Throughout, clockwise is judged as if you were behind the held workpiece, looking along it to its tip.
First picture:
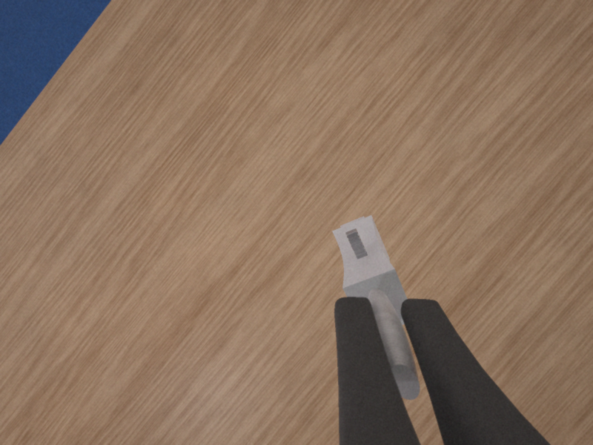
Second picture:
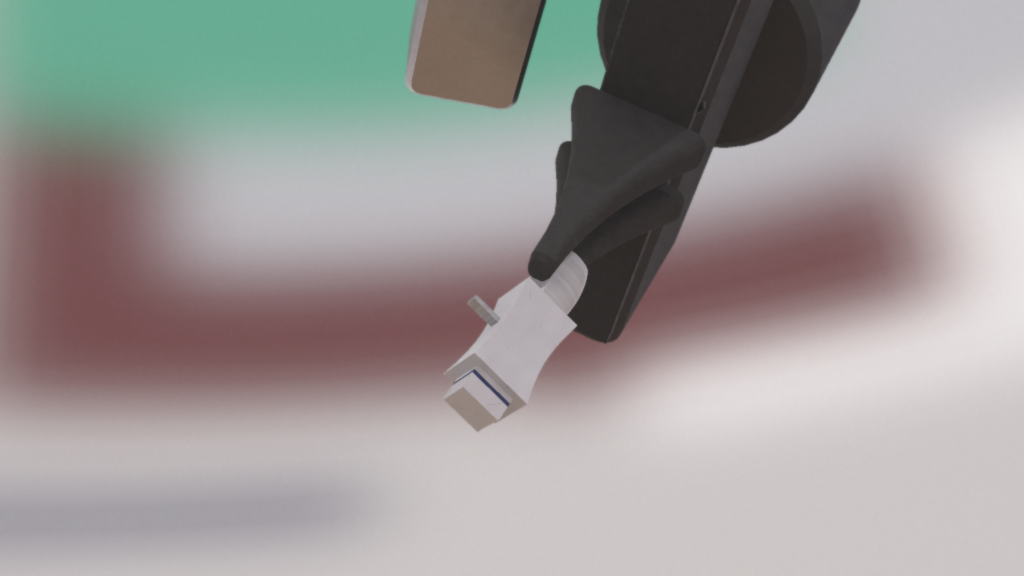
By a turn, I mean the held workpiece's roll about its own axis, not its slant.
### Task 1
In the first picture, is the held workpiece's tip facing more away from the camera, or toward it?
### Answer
away
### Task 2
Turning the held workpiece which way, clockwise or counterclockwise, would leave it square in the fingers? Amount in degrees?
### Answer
clockwise, 27 deg
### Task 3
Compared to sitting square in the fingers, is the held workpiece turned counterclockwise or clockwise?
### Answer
counterclockwise
